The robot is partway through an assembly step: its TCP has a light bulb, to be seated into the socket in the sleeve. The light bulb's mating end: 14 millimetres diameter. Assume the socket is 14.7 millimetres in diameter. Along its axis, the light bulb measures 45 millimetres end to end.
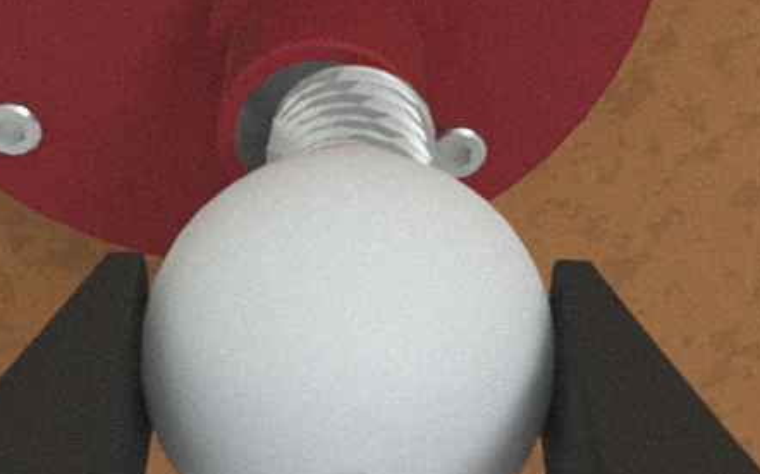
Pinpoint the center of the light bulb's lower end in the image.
(352, 135)
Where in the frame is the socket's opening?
(322, 139)
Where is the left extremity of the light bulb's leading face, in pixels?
(272, 132)
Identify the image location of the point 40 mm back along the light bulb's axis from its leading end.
(347, 441)
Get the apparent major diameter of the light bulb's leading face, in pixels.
160 px
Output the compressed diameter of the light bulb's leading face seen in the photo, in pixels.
140 px
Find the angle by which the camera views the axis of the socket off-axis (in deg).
29 degrees
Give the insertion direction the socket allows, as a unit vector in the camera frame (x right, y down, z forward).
[-0.01, -0.59, 0.81]
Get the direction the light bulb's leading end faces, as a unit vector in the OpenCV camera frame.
[-0.01, -0.59, 0.81]
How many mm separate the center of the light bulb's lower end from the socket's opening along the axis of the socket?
1.1 mm
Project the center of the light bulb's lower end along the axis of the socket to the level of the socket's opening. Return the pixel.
(352, 129)
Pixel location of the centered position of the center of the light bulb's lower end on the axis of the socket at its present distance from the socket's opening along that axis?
(322, 145)
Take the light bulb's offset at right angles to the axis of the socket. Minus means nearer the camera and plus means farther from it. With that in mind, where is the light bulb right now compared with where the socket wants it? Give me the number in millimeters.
-1.1 mm
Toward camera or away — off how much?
1.1 mm toward the camera.
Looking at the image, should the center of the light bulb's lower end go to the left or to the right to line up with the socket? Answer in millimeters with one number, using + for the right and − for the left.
-2.5
